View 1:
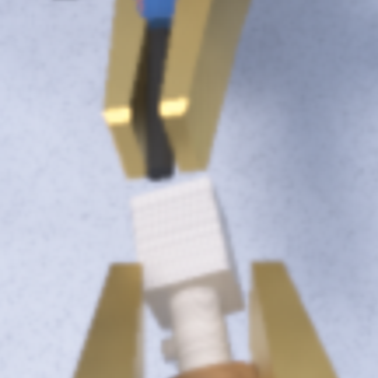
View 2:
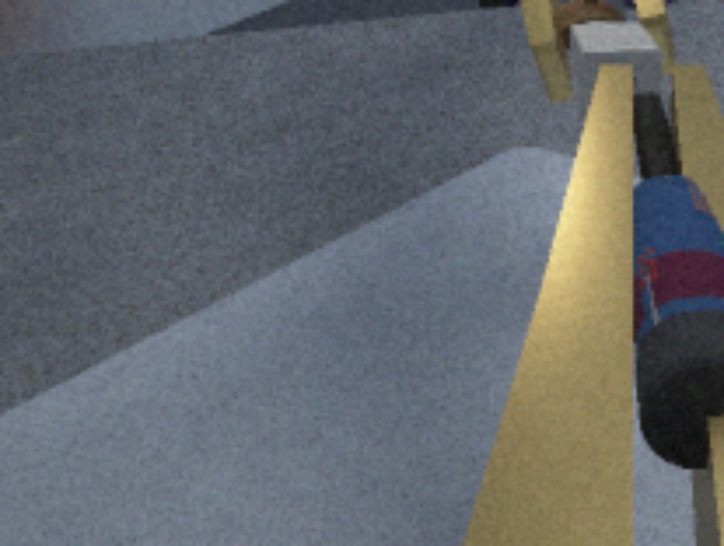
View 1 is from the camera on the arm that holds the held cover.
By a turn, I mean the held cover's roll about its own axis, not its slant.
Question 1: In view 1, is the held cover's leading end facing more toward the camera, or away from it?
Away

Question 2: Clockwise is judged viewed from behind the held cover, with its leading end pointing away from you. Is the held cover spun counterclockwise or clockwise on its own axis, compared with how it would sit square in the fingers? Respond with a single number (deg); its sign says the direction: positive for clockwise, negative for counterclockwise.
-15

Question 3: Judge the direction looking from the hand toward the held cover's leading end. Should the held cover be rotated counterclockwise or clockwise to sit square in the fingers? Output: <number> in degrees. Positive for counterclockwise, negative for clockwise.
-15

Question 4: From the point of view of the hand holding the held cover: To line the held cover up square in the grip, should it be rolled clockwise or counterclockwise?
Clockwise
